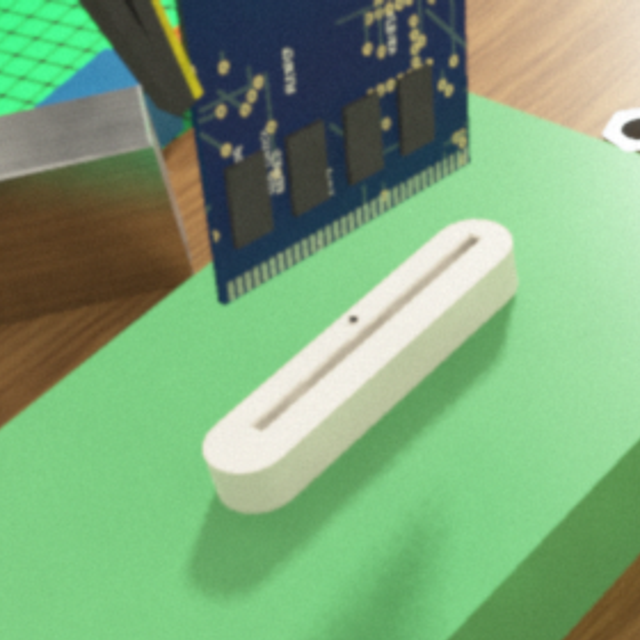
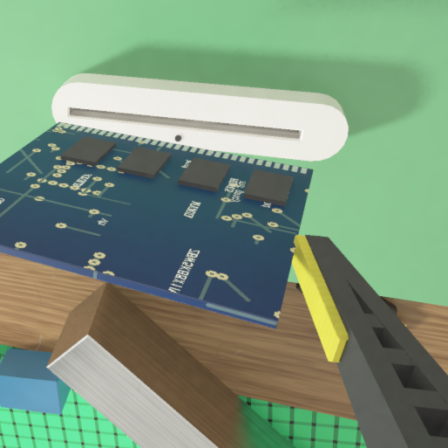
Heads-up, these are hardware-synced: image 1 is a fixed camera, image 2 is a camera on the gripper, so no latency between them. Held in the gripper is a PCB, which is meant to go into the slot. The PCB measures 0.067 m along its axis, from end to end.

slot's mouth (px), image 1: (371, 327)
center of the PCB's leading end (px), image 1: (351, 229)
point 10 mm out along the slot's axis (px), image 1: (361, 287)
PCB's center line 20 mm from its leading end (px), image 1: (343, 129)
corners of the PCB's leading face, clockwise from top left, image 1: (223, 300), (460, 163), (466, 166), (229, 304)
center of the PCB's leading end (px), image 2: (176, 146)
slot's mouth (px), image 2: (179, 123)
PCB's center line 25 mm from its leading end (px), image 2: (148, 181)
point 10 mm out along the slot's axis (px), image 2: (176, 134)
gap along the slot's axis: 25.3 mm
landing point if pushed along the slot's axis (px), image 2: (185, 115)
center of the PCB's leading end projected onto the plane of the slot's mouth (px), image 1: (376, 336)
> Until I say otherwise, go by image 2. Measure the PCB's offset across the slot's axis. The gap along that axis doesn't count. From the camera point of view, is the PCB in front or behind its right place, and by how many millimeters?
In front, 2.7 mm
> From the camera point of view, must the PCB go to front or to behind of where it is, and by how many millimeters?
To behind, 2.7 mm
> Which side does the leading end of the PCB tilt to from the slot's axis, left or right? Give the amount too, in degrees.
8.8° right
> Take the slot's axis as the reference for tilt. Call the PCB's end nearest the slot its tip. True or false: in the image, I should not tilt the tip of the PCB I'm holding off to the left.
False
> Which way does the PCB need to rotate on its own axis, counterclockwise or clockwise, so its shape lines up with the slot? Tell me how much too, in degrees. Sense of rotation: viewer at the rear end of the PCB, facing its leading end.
1.4° counterclockwise
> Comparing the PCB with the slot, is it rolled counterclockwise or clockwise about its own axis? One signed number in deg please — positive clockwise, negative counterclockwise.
1.4
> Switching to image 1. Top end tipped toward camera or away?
away
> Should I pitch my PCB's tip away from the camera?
Yes.
